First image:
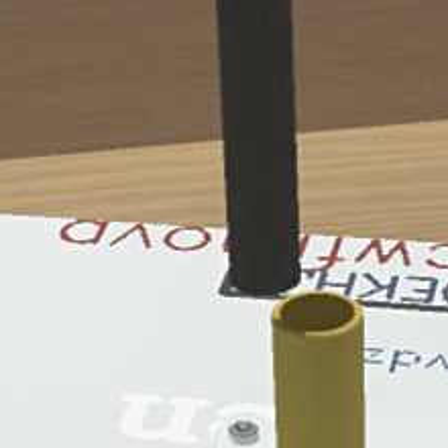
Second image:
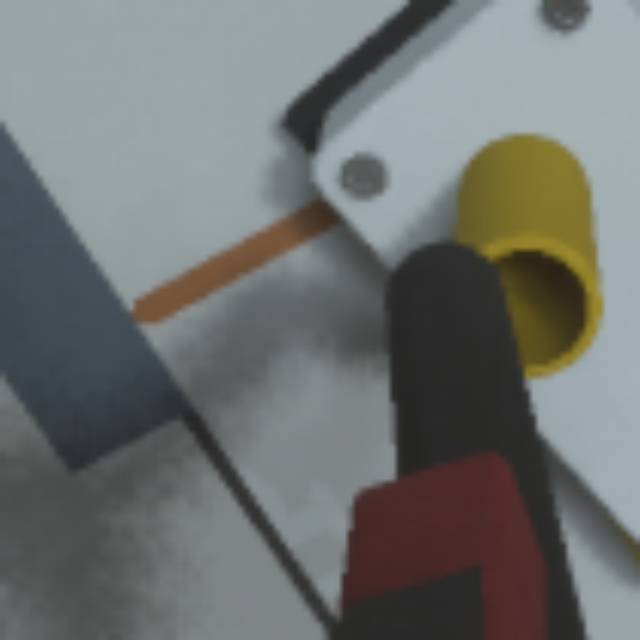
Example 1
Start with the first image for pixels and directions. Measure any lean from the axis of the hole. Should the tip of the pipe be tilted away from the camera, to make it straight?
Yes
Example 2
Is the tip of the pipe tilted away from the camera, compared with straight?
No
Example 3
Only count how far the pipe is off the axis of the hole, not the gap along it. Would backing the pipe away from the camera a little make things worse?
No
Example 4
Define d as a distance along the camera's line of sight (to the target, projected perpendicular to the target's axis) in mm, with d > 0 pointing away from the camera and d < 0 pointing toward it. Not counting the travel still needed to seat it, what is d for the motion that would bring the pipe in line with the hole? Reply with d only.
3.4
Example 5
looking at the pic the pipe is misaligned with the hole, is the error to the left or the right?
to the left
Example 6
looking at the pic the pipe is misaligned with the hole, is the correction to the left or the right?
to the right
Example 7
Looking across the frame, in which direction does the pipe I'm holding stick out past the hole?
To the left.
